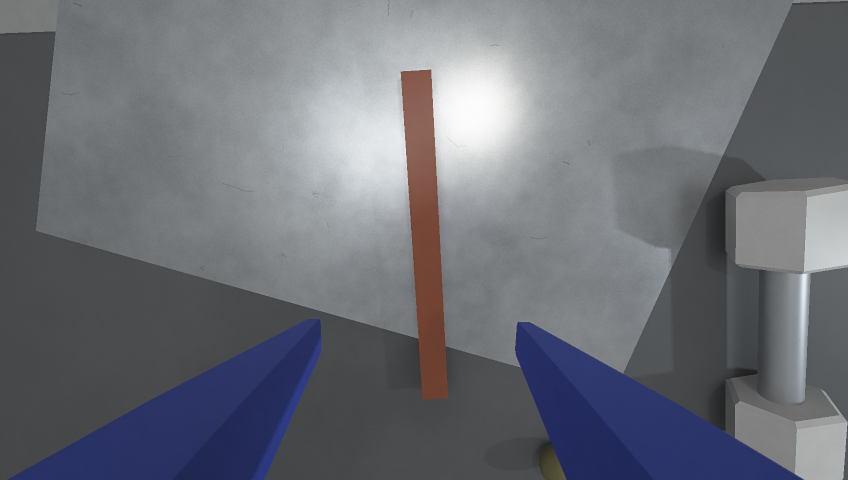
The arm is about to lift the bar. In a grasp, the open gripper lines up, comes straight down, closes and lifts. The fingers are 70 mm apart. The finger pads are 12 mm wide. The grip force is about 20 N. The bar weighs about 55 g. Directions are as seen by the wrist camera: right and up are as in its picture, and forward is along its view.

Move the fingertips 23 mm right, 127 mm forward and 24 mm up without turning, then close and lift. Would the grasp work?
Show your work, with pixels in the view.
Open fingertips: (404, 253) and (502, 254)
Their height above the table: 5 mm
Way in: clear.
The fingers overlap it by 9 mm from their tips.
Width at the pads: 19 mm
Once gripped, the pads press on it head-on.
Weight: about 55 g
Center of mass: (426, 247), 5 mm horizontally from the middle of where it's gripped
The pads can hold that.
Answer: Yes

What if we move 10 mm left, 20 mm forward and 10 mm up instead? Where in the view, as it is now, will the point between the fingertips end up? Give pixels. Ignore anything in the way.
(395, 297)

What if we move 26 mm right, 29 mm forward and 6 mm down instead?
(478, 330)

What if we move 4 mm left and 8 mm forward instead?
(408, 329)

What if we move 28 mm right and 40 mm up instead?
(498, 224)
